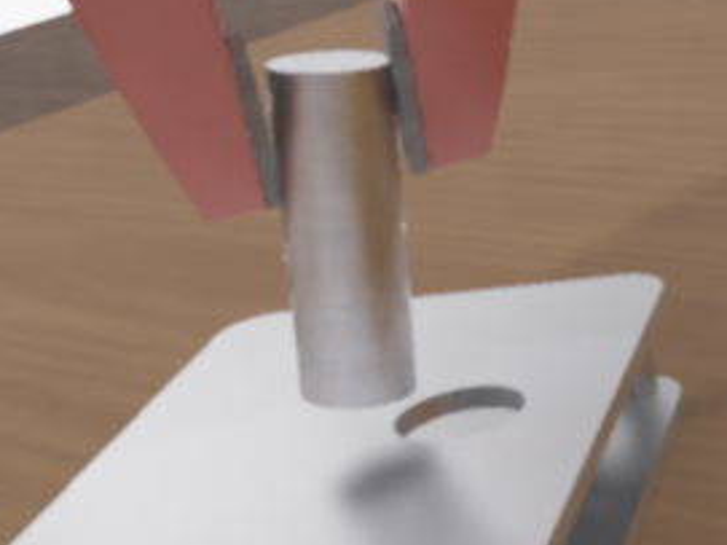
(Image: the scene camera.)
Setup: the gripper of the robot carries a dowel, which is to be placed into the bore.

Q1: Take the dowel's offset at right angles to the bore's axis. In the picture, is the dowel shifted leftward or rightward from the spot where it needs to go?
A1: It's shifted leftward.
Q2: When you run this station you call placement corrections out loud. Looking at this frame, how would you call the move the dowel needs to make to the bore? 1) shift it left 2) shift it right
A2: 2
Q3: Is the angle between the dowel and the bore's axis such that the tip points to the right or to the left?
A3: left
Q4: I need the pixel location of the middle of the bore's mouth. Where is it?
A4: (459,412)
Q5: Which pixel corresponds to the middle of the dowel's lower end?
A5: (359,389)
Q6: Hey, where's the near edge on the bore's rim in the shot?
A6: (467,436)
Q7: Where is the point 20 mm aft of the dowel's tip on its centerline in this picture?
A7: (342,208)
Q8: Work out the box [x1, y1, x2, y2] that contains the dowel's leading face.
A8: [301, 371, 416, 409]
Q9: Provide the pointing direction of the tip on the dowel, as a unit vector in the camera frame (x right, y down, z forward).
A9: [0.02, 0.91, 0.42]
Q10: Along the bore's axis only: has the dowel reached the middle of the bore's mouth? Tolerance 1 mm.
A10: no
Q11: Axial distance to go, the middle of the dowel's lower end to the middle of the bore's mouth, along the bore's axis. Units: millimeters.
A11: 5.2 mm
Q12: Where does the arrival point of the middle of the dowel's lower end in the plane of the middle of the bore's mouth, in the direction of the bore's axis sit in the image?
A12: (370,433)
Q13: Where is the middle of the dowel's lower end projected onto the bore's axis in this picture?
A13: (449,369)
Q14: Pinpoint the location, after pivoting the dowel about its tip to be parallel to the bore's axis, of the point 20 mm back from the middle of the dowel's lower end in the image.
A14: (313,213)
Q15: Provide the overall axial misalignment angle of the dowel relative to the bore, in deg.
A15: 9
